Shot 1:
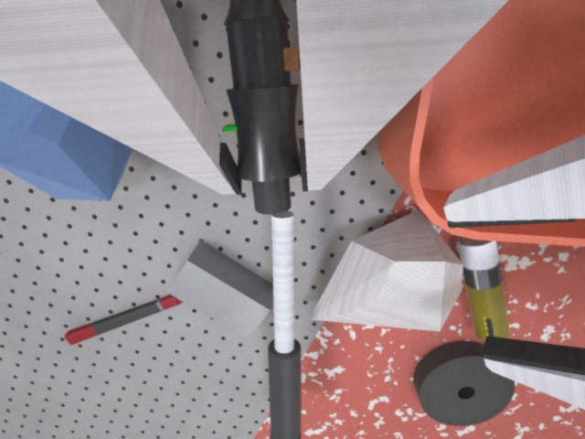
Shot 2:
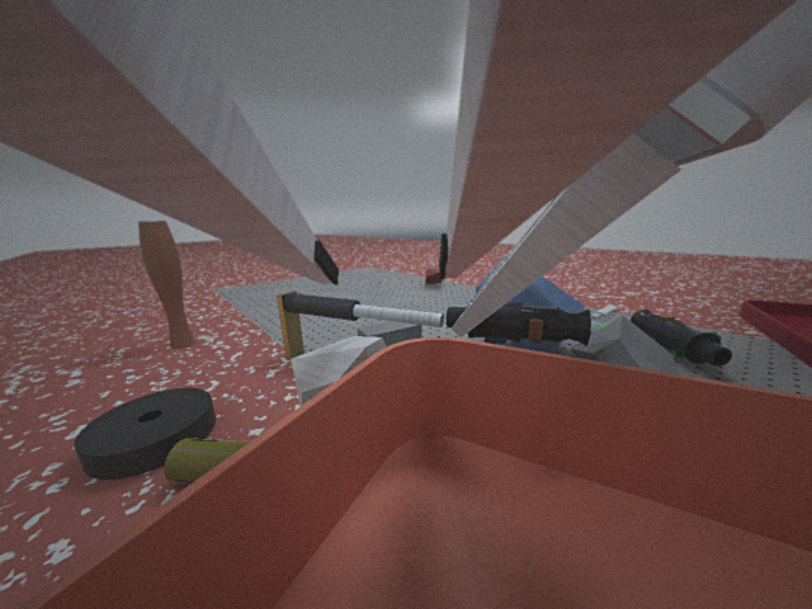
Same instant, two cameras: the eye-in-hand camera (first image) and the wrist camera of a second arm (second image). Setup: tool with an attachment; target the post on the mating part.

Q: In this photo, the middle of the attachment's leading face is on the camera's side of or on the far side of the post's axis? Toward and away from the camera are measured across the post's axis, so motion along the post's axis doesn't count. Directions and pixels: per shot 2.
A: far side

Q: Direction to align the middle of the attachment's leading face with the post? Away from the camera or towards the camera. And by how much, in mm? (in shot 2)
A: 2 mm towards

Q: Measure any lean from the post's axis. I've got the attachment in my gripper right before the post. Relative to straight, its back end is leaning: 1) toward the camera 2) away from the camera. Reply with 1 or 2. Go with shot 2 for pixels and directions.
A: 2

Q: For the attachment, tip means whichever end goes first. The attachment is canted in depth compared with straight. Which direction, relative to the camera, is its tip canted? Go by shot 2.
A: Toward the camera

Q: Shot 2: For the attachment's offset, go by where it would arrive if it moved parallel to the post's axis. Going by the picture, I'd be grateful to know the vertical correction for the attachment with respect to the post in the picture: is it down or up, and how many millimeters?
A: Down, 2 mm

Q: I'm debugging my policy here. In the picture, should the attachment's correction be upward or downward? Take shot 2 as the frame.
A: Downward

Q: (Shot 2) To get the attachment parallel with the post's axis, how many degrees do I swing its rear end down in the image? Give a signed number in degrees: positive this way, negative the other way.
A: 2.2

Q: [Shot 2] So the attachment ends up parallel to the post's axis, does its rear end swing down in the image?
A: yes
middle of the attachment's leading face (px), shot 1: [273, 208]
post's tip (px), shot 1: [282, 214]
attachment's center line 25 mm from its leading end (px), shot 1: [265, 124]
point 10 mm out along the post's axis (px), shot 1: [282, 183]
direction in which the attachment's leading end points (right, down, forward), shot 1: [0.06, 0.92, 0.38]
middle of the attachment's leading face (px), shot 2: [448, 317]
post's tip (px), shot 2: [442, 320]
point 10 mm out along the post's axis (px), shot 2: [461, 323]
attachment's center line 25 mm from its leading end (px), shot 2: [499, 320]
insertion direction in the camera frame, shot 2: [-0.91, -0.09, 0.41]
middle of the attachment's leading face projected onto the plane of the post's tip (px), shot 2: [443, 316]
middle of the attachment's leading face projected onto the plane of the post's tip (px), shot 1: [273, 215]

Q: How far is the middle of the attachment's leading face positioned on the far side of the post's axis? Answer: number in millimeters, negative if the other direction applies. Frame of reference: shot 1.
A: -1

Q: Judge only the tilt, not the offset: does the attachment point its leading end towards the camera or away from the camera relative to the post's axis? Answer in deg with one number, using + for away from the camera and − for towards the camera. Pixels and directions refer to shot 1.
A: 0.9

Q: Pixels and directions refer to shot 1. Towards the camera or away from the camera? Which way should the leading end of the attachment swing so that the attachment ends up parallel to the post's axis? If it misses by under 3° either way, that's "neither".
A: neither
